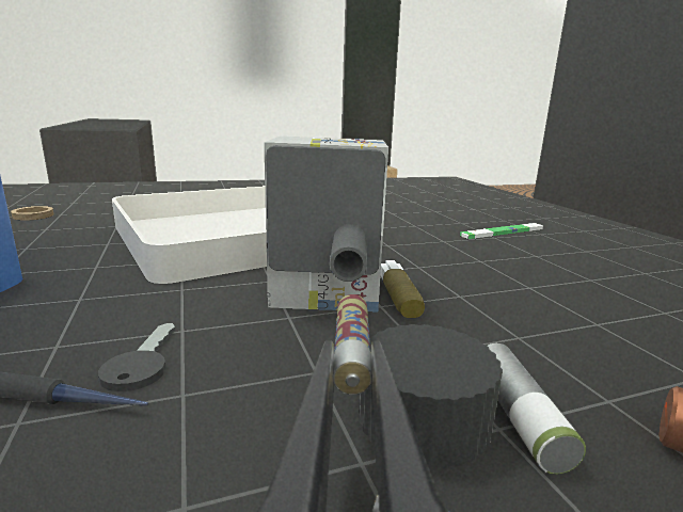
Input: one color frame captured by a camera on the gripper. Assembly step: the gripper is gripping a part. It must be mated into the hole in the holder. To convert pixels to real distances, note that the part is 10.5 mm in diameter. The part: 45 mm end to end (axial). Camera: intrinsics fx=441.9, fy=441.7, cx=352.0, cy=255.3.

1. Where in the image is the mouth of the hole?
(348, 264)
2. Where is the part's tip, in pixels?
(352, 307)
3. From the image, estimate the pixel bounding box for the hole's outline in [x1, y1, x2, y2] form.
[333, 250, 363, 278]
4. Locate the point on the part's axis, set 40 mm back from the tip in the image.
(352, 370)
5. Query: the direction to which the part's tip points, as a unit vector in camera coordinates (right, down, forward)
[0.00, -0.31, 0.95]
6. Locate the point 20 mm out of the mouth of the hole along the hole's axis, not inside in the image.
(347, 283)
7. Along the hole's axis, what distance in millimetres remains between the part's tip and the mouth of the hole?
21.9 mm
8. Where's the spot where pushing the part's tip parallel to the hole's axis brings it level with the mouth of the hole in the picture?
(352, 284)
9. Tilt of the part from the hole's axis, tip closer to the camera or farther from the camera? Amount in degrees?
0 deg
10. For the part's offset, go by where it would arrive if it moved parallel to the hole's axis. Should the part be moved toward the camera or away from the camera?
toward the camera
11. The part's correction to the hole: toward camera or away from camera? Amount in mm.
Toward camera, 8.4 mm.
